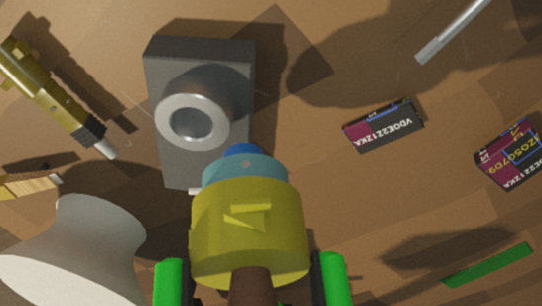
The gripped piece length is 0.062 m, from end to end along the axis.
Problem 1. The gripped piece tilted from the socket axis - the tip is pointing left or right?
left

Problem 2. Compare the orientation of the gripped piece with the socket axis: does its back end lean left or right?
right

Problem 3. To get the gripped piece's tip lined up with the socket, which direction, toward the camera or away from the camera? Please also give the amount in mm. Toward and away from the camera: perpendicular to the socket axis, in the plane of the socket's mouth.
7 mm toward

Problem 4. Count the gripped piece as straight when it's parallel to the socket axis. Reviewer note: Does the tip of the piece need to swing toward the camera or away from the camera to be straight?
The tip needs to swing 3° away from the camera.

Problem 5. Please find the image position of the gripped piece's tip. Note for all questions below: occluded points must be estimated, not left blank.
(243, 155)

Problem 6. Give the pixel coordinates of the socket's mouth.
(191, 125)

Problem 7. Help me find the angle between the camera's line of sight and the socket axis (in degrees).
46

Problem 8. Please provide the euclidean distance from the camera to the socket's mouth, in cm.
13.4 cm

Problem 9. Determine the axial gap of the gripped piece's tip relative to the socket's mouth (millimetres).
1

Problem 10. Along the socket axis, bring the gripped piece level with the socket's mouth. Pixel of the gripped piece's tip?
(243, 152)

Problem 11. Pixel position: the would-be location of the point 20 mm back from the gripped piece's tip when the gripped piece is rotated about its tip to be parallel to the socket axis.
(235, 204)
